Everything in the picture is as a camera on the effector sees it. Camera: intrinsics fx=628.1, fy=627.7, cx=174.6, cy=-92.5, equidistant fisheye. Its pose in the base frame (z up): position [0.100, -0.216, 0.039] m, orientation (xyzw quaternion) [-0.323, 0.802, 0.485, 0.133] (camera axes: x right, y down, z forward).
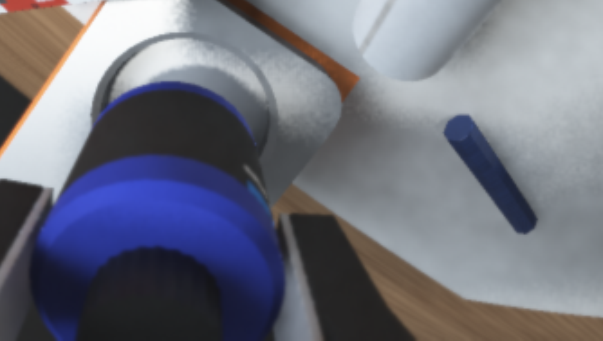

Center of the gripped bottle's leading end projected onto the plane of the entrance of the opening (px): [177, 133]
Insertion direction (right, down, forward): [0.08, 0.04, 1.00]
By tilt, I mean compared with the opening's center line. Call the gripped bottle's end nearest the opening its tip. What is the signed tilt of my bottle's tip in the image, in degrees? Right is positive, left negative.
-3°
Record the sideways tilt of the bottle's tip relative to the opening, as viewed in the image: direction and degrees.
Left, 3°
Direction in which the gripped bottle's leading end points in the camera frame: [0.04, 0.00, 1.00]
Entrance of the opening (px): [183, 124]
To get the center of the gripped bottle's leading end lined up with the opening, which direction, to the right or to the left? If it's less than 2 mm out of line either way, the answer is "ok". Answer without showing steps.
ok
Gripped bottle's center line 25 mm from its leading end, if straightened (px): [159, 205]
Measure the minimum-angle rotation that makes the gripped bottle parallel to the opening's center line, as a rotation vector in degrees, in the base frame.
[0, 2, 3]
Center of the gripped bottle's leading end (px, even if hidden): [171, 158]
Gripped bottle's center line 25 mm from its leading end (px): [165, 209]
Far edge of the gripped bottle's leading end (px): [156, 220]
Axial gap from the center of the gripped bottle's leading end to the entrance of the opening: 17.9 mm
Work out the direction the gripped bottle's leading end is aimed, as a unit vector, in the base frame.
[-0.13, 0.85, -0.51]
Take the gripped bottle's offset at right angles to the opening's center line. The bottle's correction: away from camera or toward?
Toward the camera.
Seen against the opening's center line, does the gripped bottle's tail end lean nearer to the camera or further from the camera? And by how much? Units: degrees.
1° further
